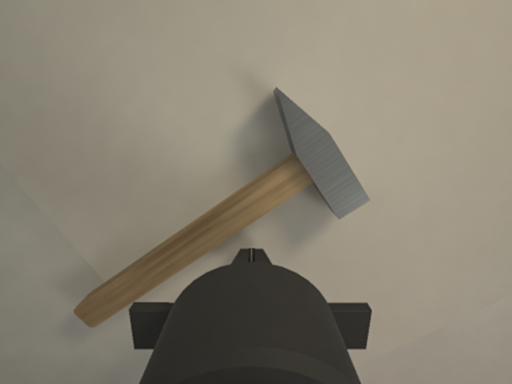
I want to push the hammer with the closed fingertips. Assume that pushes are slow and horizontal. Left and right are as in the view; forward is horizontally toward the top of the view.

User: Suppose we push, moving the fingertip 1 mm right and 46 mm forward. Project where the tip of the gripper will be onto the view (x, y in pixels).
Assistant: [252, 192]

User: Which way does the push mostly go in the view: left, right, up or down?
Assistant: up

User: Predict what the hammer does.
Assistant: It slides, and turns clockwise by about 25° (seen from above).
